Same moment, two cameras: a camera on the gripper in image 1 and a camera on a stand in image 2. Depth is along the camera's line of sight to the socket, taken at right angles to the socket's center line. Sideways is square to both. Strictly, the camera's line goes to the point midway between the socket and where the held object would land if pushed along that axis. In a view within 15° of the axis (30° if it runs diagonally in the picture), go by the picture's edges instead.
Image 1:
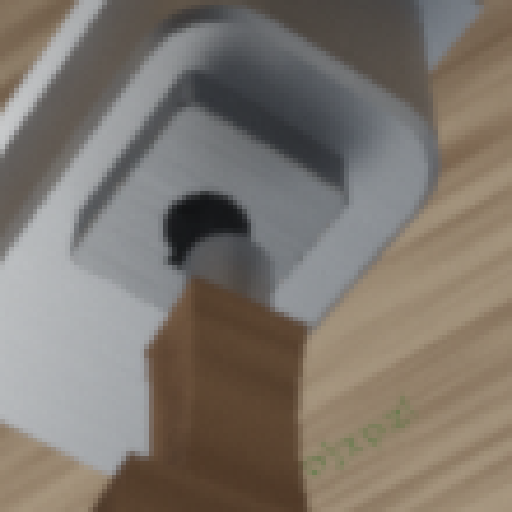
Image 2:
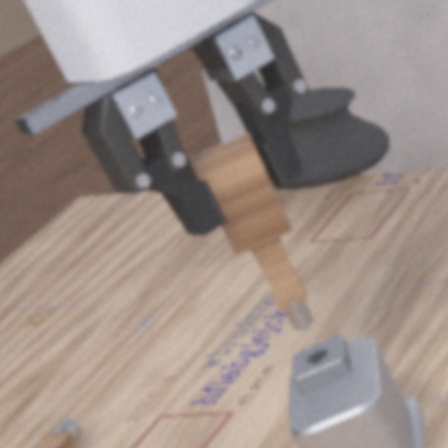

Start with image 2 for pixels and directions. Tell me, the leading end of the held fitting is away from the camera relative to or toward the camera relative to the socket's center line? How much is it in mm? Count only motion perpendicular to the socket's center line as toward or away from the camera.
away, 4.4 mm
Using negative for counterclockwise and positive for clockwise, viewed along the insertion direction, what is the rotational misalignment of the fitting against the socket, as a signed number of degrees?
-6°
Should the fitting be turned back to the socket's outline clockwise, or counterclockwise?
clockwise
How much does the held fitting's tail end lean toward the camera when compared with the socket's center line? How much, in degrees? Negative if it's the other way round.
1
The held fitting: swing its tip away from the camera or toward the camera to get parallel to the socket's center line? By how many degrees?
toward, 1°
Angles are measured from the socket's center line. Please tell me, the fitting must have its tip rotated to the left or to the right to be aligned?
To the right.
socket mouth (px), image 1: (206, 229)
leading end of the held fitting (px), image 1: (228, 268)
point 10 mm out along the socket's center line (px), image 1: (201, 286)
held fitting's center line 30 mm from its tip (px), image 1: (222, 489)
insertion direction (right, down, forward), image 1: [0.02, -0.65, 0.76]
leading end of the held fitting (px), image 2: (303, 324)
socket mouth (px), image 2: (317, 356)
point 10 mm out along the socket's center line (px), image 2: (305, 334)
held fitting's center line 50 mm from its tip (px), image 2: (248, 207)
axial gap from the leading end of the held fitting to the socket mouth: 12.0 mm
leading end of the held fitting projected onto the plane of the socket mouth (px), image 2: (317, 351)
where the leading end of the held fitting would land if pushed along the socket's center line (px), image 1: (233, 200)
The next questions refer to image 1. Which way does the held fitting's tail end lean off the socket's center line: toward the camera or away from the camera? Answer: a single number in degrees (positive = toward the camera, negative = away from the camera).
-2
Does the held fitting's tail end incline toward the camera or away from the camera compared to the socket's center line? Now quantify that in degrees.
away, 2°
